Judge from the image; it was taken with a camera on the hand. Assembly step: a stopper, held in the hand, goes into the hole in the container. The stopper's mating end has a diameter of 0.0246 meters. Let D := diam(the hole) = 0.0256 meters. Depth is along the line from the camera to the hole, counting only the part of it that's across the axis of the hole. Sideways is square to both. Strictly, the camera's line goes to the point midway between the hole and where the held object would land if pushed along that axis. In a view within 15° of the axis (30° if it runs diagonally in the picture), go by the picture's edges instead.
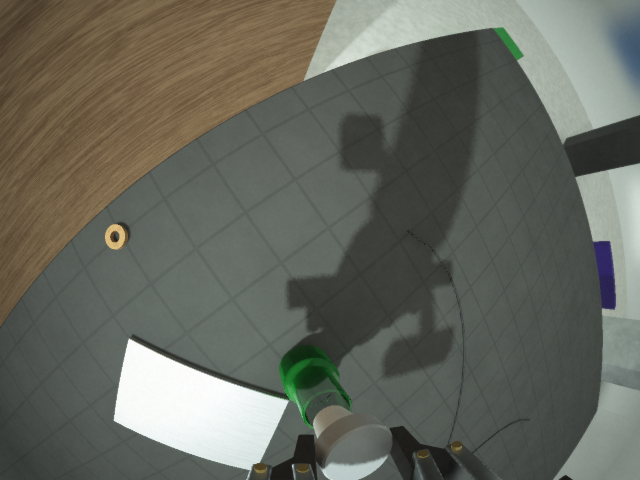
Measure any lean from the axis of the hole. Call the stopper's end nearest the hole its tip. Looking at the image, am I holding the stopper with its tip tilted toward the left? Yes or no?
Yes

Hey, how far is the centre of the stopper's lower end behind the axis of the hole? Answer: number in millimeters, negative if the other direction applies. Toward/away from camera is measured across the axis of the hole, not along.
-0.5

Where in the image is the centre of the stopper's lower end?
(330, 420)

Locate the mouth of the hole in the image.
(327, 411)

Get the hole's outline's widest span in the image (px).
47 px

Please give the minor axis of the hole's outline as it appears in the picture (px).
35 px

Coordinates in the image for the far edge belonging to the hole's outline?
(336, 426)

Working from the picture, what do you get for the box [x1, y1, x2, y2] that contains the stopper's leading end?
[313, 405, 347, 434]

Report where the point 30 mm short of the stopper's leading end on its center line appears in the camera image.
(358, 453)

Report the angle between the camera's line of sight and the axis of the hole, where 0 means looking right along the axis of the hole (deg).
38 degrees

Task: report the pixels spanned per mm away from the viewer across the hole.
1.4

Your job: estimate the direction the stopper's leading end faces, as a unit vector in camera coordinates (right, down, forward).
[-0.36, 0.04, 0.93]

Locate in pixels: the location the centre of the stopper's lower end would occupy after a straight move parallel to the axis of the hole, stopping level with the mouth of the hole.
(325, 411)
